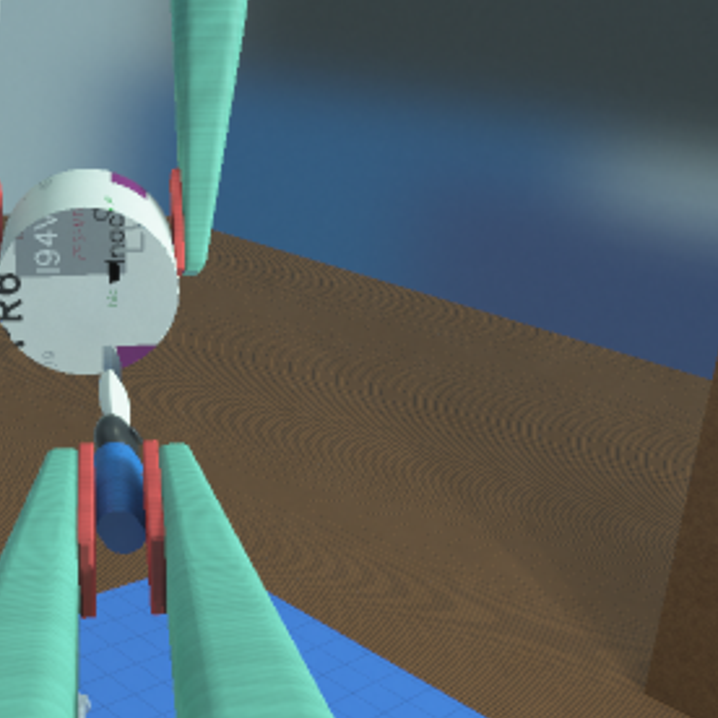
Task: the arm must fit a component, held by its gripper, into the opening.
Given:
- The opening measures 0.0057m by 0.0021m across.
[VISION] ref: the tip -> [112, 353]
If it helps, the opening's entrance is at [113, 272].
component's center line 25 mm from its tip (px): [116, 431]
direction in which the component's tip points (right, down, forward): [-0.08, -0.42, 0.90]
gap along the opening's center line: 45.6 mm
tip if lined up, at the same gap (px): [117, 371]
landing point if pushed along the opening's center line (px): [109, 256]

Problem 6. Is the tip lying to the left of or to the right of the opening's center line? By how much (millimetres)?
left, 0.9 mm

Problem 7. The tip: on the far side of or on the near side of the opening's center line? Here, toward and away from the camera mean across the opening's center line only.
near side

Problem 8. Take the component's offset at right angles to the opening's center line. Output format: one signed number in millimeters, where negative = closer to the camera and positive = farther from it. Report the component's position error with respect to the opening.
-3.9

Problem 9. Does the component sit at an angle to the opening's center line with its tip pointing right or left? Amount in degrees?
left, 1°

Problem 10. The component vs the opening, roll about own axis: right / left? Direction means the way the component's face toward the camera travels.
left

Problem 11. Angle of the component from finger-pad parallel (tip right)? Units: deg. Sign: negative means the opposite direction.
-1

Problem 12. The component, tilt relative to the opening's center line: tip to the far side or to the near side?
near side
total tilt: 4°
